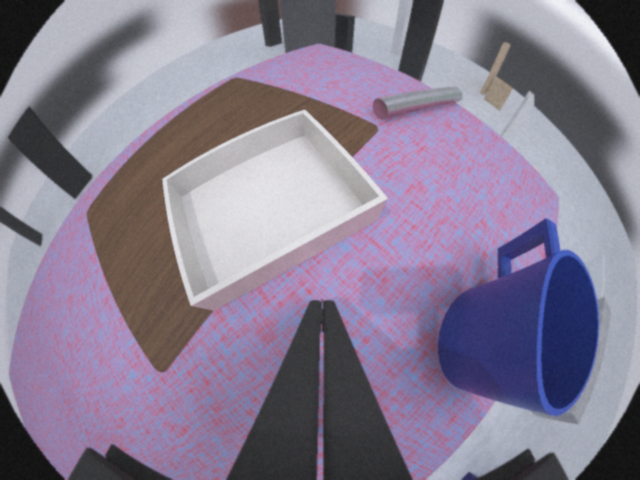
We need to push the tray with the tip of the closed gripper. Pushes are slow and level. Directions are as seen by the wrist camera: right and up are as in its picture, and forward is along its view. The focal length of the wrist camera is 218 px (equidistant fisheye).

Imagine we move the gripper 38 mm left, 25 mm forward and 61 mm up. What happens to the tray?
It slides along with almost no turn.
